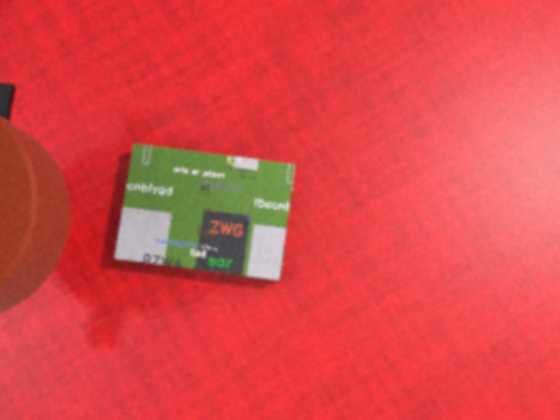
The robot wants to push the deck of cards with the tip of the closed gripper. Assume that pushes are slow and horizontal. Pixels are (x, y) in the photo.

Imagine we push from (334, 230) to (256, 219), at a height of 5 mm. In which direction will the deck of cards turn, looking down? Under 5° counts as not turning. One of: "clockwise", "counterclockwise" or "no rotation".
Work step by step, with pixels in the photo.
In the photo, it goes mostly left.
The center of mass is at (207, 212).
The push's line passes through the center of mass.
Pushing left, through the center of mass, slides it with almost no turn.
Answer: no rotation
